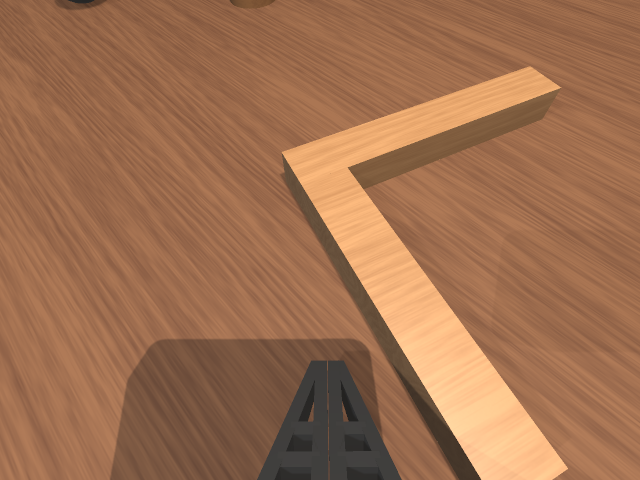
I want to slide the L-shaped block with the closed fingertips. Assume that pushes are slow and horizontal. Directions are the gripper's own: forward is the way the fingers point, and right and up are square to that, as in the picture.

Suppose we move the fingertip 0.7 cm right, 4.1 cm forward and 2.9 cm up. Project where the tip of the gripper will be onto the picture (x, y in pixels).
(345, 226)

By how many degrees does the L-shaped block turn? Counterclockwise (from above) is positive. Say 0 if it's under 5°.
0

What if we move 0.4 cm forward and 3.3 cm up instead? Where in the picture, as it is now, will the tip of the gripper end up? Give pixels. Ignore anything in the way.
(327, 259)
